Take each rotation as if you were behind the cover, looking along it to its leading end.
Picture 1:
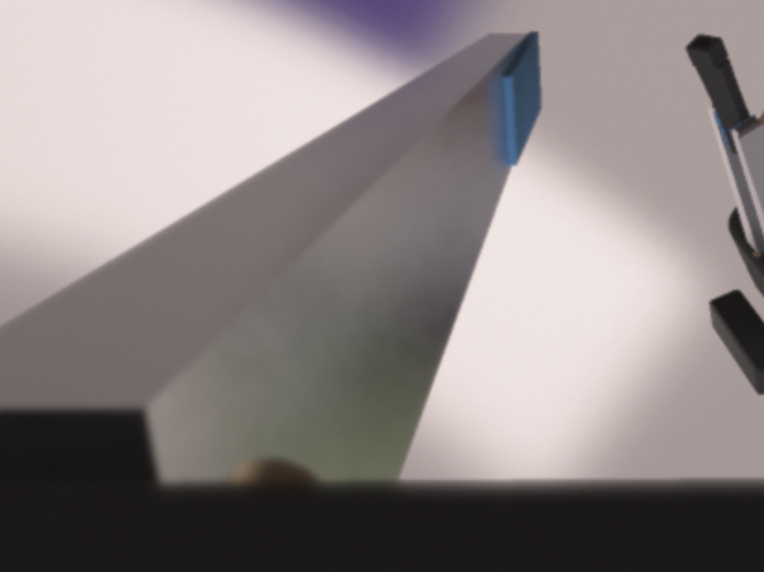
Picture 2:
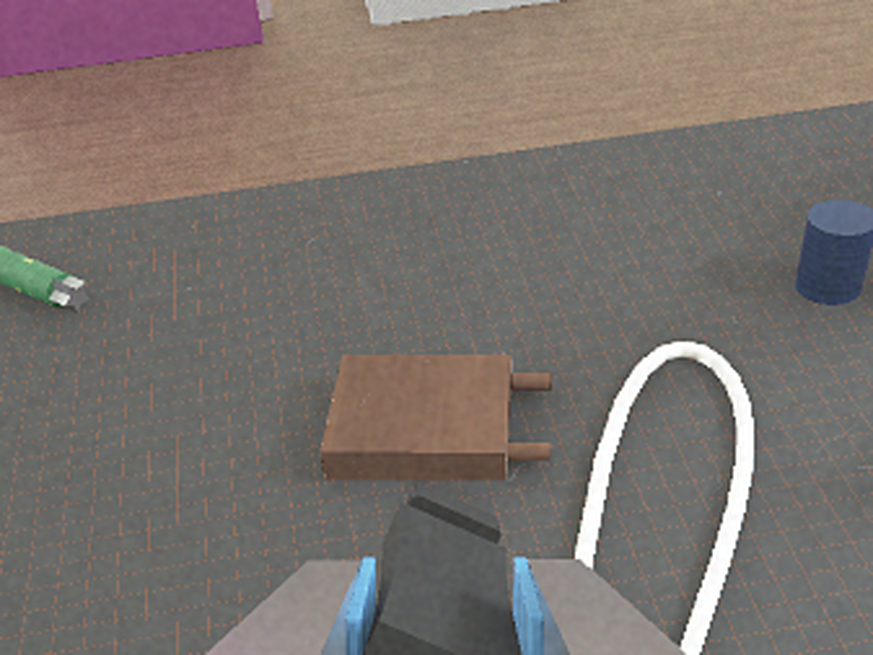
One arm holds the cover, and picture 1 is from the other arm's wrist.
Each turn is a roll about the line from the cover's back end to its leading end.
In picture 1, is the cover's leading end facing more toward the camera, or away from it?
toward
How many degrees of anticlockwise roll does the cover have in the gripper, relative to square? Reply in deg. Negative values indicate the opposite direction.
-24.5
